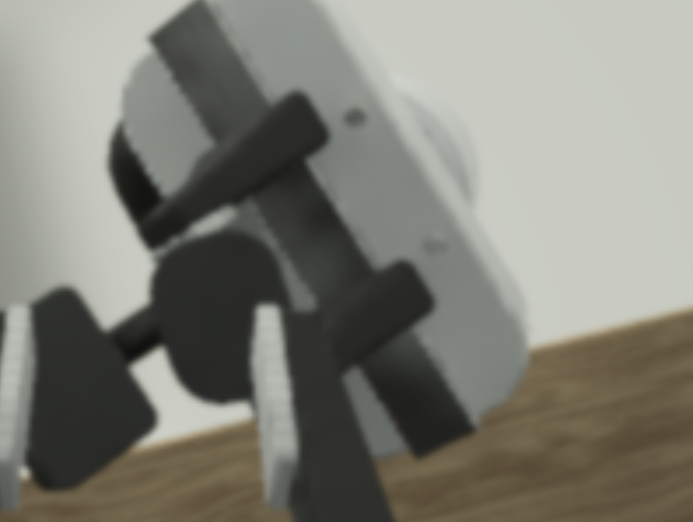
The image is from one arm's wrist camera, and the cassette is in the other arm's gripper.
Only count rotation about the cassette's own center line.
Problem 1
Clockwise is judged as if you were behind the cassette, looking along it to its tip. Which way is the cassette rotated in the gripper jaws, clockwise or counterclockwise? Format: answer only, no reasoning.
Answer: counterclockwise

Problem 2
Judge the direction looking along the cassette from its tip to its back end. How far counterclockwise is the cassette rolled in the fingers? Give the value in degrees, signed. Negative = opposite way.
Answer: -15

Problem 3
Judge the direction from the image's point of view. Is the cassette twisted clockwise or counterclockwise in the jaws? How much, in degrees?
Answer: clockwise, 15°

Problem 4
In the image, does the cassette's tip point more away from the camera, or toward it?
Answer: toward

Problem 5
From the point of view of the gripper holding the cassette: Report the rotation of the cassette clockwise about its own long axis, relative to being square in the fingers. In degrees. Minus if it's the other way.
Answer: -15
